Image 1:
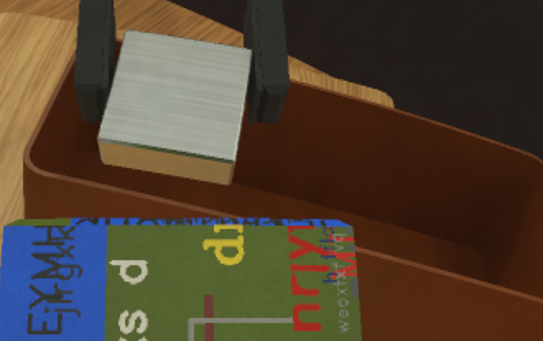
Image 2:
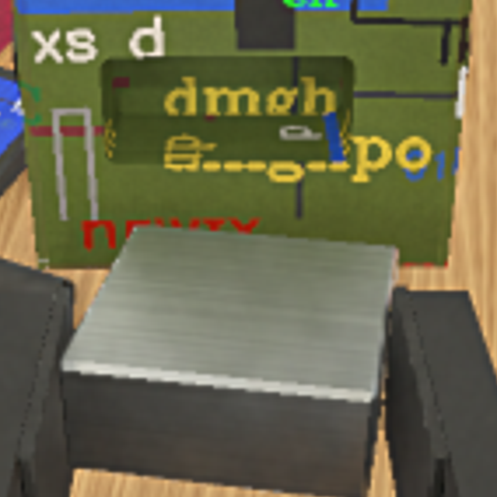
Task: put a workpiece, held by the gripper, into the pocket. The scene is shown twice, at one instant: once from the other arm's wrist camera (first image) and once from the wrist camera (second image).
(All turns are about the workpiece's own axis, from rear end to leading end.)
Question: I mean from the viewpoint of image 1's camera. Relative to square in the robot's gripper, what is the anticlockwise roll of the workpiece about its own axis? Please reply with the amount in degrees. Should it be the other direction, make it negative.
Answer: 0
